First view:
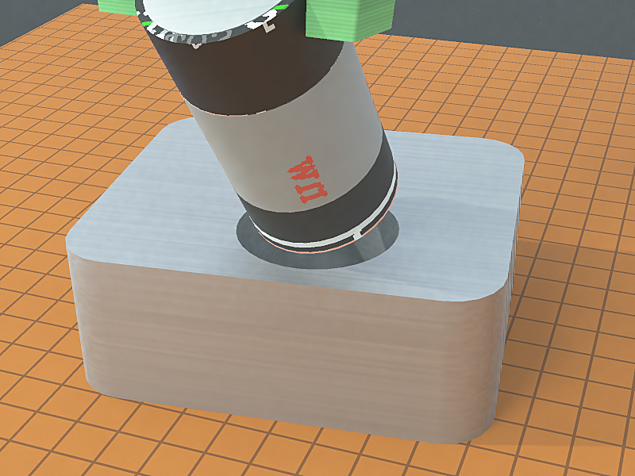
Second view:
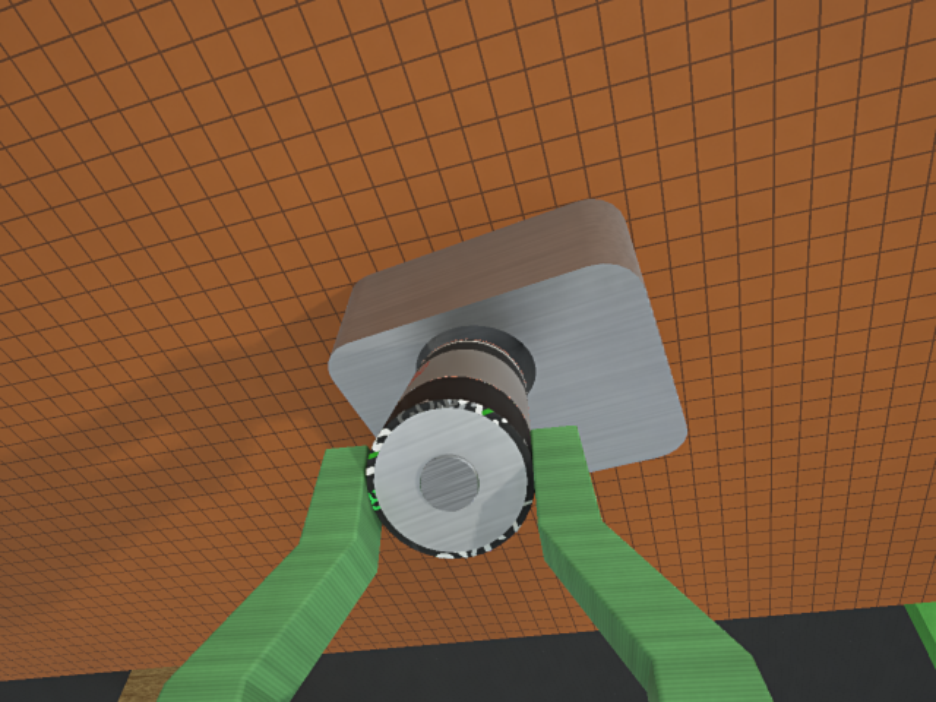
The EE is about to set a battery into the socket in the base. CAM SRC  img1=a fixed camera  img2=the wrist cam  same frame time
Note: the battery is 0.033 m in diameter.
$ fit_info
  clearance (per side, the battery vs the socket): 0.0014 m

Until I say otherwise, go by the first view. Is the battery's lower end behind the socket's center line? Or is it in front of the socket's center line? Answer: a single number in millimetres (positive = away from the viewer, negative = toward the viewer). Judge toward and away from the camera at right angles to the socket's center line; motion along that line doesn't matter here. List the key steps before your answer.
The first view: tip at (323, 191), socket at (317, 227)
The second view: tip at (469, 395), socket at (475, 372)
Let g be the gap along the axis, d the offset away from the first view's camera, and s the offset to the right in the first view
s ≈ 1.4 mm
In the first view it looks 7.8 mm out along the axis: 0.88 g + 0.48 d = 7.8
In the second view it looks -1.5 mm across the axis (right is positive): 0.63 d - 0.78 s = -1.5
Solving: g = 9.2 mm, d = -0.6 mm
=> -0.6
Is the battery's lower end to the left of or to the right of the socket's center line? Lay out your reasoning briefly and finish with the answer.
Tip at (323, 191), socket at (317, 227)
Gap along the axis ≈ 9.3 mm
Pushed straight in, it lands at (323, 228)
Its miss has a component of 6.2 px to the right
Scale that way ≈ 4.57 px/mm
Offset = 6.2 / 4.57 = 1.4 mm
=> right
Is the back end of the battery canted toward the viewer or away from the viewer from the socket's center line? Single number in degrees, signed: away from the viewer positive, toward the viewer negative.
-24
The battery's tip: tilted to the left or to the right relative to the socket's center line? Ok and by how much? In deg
right, 16 deg
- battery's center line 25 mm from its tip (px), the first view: (288, 113)
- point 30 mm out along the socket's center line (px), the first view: (315, 99)
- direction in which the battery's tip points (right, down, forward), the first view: [0.28, 0.57, 0.77]
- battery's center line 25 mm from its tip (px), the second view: (462, 422)
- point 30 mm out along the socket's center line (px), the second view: (471, 450)
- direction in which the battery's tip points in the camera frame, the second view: [0.07, -0.20, 0.98]
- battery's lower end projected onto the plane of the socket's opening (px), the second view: (470, 373)
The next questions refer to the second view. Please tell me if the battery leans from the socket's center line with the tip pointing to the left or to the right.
right
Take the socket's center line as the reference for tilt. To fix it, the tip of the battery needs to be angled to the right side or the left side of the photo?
It needs to be angled to the left side.
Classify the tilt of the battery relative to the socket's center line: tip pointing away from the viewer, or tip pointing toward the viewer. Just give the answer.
away
